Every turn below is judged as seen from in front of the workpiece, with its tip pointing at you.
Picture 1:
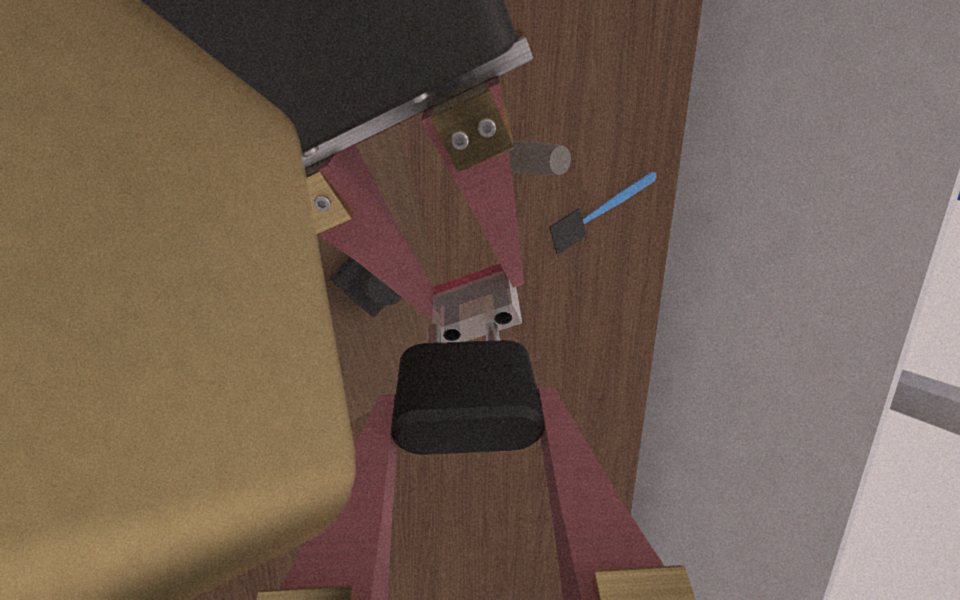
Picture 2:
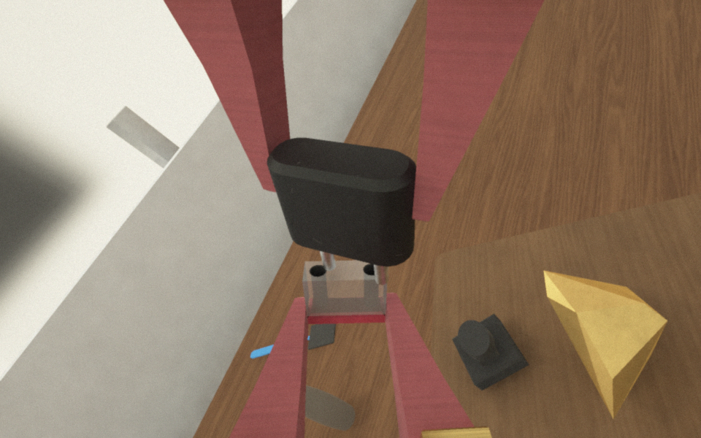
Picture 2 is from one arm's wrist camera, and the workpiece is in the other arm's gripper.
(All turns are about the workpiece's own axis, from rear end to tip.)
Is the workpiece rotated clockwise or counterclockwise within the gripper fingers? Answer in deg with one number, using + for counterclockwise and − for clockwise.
+1
